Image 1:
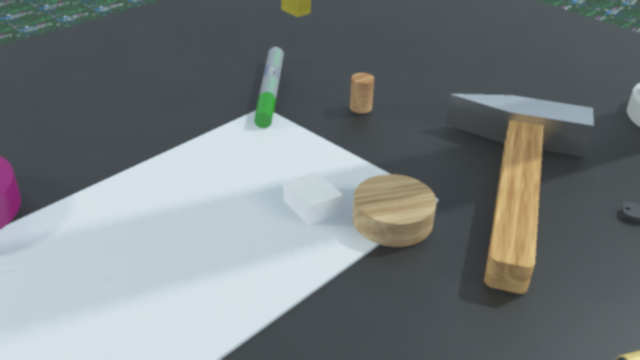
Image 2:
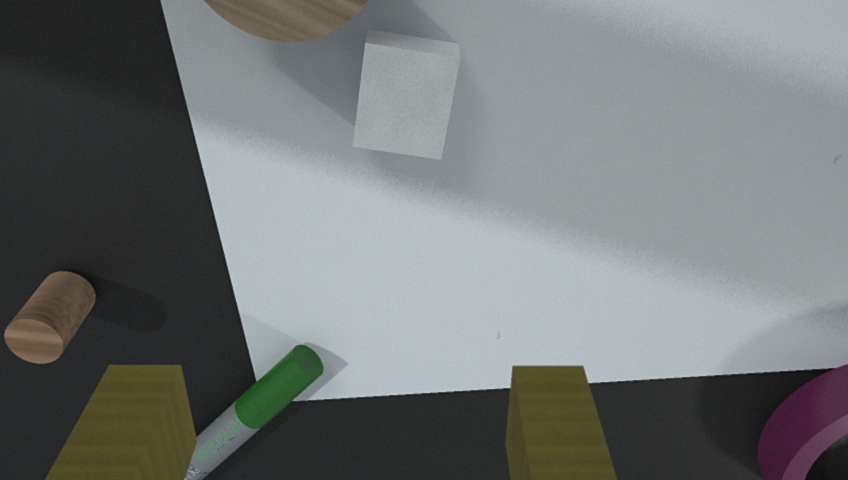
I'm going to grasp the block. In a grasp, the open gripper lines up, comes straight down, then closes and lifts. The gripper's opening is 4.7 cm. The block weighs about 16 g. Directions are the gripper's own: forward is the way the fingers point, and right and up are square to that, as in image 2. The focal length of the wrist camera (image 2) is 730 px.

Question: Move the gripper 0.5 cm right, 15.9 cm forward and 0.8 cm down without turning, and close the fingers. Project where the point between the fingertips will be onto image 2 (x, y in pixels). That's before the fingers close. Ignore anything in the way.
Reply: [403, 94]

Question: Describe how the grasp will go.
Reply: It's held firmly, and lifts cleanly.

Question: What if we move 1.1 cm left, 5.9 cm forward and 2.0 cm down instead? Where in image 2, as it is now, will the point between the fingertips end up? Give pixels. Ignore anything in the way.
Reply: [325, 292]
